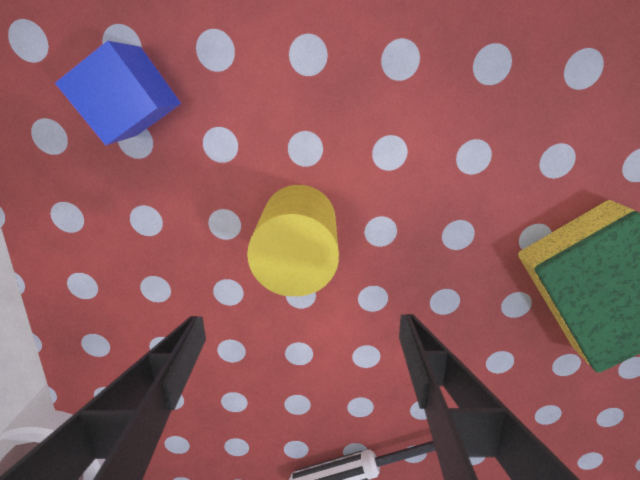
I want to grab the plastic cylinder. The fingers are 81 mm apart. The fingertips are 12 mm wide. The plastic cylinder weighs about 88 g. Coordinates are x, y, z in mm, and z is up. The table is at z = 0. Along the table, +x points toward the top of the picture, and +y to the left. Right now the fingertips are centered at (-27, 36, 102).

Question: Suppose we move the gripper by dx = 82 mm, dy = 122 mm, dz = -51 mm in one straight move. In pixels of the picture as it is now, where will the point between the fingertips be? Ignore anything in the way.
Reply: (37, 109)

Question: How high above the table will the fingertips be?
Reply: 51 mm

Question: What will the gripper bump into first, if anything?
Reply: Nothing
